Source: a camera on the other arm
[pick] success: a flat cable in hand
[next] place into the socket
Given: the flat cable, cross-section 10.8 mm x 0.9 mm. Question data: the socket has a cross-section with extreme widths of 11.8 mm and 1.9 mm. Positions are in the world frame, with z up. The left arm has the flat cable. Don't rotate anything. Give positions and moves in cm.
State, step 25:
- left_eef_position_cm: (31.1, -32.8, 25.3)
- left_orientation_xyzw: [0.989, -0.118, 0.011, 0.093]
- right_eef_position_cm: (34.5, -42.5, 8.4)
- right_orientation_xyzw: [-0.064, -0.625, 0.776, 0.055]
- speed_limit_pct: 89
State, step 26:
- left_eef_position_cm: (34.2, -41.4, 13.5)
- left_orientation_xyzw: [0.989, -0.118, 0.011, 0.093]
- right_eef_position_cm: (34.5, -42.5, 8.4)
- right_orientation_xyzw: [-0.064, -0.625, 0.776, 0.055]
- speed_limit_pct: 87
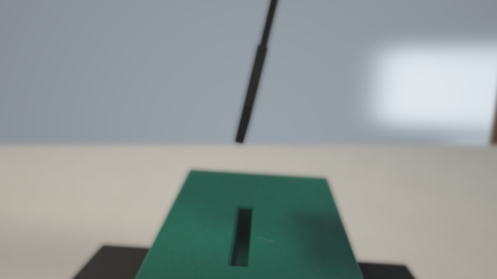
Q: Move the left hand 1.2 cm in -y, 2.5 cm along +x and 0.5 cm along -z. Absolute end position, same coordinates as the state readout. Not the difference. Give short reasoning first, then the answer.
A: Now at (34.2, -41.4, 13.5)
Move by (2.5, -1.2, -0.5)
x: 34.2 + 2.5 = 36.7
y: -41.4 - 1.2 = -42.6
z: 13.5 - 0.5 = 13.0
=> (36.7, -42.6, 13.0)

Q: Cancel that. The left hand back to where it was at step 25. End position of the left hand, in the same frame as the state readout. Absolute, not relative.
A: (31.1, -32.8, 25.3)
